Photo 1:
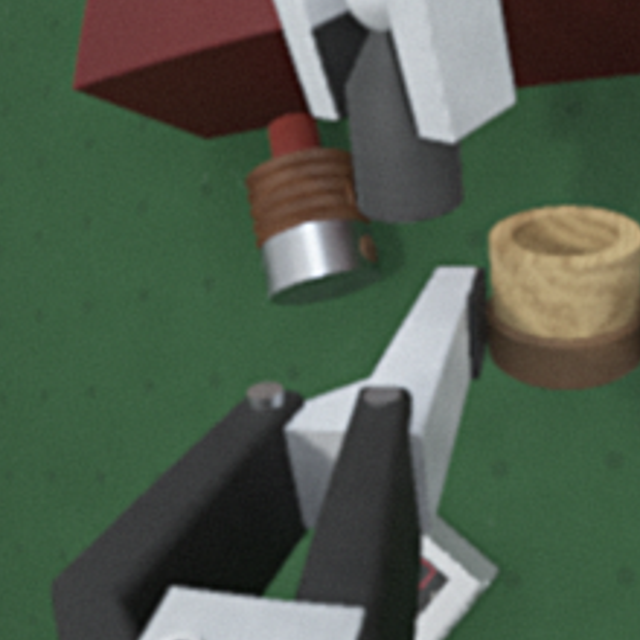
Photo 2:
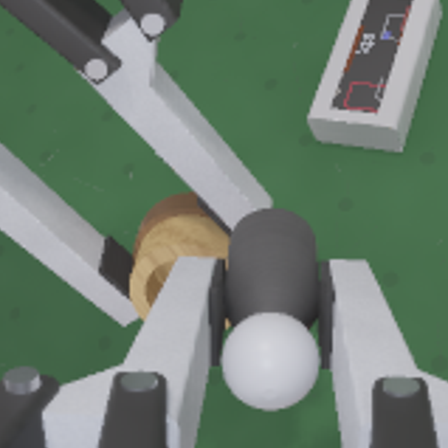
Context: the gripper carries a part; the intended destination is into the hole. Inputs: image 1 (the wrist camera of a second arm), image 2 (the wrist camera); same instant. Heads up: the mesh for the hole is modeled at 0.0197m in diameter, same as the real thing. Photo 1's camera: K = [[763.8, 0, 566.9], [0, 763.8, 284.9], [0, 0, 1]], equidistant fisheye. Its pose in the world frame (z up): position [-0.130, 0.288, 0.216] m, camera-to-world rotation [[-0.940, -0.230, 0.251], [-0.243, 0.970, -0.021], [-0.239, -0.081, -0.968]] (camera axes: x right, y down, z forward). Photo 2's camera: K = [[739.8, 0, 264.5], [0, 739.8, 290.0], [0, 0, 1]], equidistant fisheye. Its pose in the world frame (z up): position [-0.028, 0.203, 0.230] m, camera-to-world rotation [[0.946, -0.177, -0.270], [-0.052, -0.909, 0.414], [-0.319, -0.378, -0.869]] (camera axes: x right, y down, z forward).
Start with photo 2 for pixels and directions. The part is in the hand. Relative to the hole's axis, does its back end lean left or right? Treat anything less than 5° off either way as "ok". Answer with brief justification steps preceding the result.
Leading end at [272, 245]
30 mm back along its center line: [271, 330]
If it were straight, that would be at [271, 330]
The difference has a component of 0.0 px left
At about 5.52 px/mm, that's 0.0 / 5.52 = 0.0 mm
Its back end leans asin(0.0 / 30) = 0° that way
So: ok
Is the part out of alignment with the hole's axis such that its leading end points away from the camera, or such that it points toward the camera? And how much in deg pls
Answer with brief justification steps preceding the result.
If it were straight, the part would be seen about 31° from end-on
It's seen about 31° from end-on
Its back end leans 31 - 31 = 0°
So: 0°
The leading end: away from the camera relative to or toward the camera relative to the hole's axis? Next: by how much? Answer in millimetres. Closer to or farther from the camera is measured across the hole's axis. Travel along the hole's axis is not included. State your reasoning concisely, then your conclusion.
Photo 2: leading end at [272, 245], hole at [186, 293]
Photo 1: leading end at [411, 204], hole at [566, 234]
Let g be the gap along the axis, d the offset away from photo 2's camera, and s the offset to the right in photo 2
s ≈ 18.1 mm
In photo 2 it looks -13.7 mm out along the axis: 0.58 g + 0.81 d - 0.07 s = -13.7
In photo 1 it looks 5.8 mm out along the axis: 0.92 g + 0.28 d + 0.27 s = 5.8
Solving: g = 7.2 mm, d = -20.5 mm
So: toward, 20.5 mm
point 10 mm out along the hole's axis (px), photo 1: [565, 181]
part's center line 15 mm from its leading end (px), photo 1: [404, 121]
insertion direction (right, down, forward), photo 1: [0.01, 0.89, 0.45]
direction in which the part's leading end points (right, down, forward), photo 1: [0.01, 0.89, 0.45]
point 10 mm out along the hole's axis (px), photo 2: [181, 319]
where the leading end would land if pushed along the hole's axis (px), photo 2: [273, 228]
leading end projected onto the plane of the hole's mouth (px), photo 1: [415, 240]
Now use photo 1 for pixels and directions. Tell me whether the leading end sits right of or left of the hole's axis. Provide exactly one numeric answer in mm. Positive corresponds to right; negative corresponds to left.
-27.2
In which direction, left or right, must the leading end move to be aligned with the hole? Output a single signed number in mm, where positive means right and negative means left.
27.2
